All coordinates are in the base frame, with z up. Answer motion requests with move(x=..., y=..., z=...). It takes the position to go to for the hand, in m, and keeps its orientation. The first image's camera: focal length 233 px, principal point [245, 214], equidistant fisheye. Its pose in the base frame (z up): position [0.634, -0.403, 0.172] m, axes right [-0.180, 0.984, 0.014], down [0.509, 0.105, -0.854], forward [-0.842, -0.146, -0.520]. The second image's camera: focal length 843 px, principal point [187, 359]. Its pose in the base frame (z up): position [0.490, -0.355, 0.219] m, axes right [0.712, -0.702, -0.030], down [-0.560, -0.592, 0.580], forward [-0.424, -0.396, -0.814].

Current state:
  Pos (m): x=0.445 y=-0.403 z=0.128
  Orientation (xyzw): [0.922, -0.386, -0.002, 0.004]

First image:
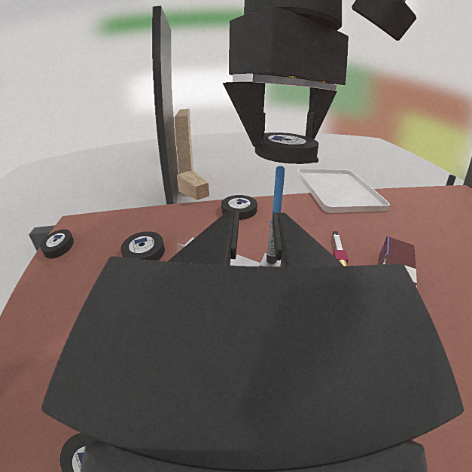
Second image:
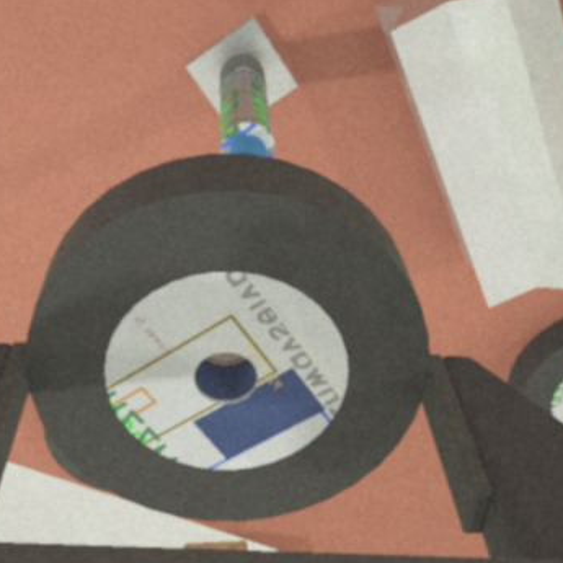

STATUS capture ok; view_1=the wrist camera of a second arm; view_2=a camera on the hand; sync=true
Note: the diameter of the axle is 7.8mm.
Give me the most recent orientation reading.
[0.922, -0.386, -0.002, 0.004]
